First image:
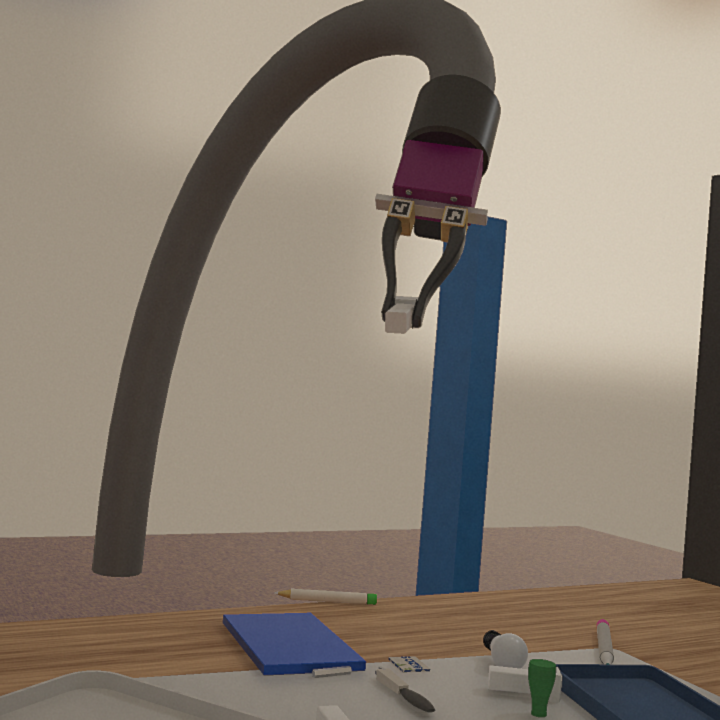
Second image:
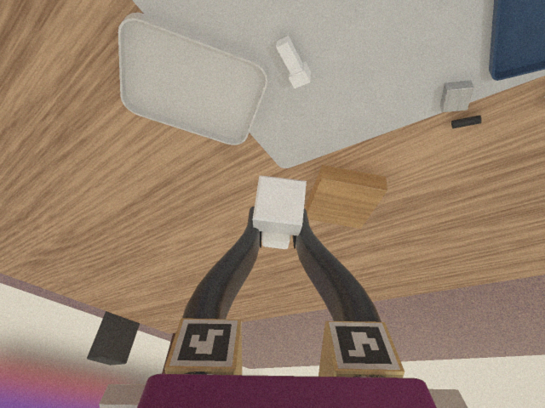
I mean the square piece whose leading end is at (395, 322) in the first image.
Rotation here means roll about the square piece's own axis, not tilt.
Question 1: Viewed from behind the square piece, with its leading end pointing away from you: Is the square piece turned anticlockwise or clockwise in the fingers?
Clockwise
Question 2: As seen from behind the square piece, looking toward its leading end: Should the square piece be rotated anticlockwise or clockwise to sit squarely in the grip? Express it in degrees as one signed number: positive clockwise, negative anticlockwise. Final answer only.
-6
